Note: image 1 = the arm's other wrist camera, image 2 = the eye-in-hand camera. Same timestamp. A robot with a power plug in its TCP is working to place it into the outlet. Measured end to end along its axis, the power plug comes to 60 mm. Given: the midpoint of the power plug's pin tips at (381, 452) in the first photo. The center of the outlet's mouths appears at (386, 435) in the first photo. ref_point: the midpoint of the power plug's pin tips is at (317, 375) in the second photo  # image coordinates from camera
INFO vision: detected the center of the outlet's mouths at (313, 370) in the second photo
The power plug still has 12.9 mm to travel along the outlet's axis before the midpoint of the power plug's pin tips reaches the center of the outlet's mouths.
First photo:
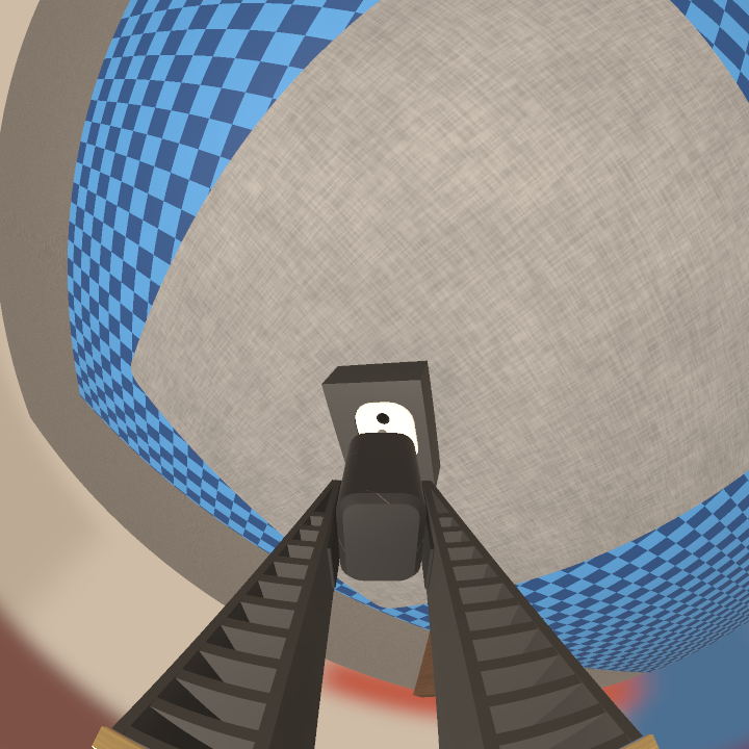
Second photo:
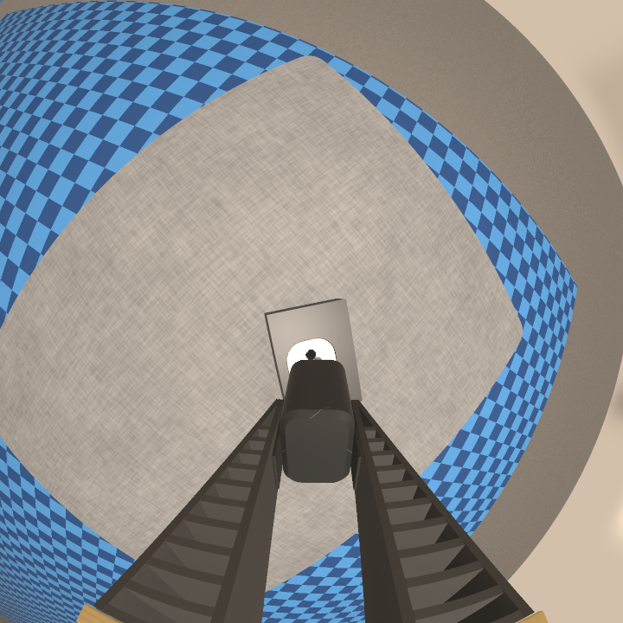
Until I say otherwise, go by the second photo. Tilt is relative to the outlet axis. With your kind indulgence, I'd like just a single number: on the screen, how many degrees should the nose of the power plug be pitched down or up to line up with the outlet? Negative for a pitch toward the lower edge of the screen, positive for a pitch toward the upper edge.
-12°

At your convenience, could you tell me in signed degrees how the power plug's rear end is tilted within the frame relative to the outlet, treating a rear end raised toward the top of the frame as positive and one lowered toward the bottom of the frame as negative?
-12°
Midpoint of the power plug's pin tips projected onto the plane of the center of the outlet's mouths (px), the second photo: (311, 370)
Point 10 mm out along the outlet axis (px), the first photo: (380, 447)
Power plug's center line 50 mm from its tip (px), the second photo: (316, 436)

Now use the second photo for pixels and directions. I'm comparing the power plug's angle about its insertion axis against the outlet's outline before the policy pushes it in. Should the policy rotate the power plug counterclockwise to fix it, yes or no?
Yes.

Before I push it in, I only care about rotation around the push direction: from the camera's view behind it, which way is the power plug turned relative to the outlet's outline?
Clockwise
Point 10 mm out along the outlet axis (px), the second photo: (318, 374)

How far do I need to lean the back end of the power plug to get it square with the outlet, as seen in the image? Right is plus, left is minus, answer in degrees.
15°

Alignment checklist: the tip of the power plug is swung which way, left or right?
right
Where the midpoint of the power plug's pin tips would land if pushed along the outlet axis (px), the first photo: (389, 435)
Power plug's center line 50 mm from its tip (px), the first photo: (381, 525)

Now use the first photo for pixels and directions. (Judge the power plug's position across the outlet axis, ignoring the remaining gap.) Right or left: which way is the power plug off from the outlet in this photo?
It's off to the right.

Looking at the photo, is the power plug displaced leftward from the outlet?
No

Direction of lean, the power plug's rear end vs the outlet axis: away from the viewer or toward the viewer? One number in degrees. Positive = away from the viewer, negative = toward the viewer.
-17
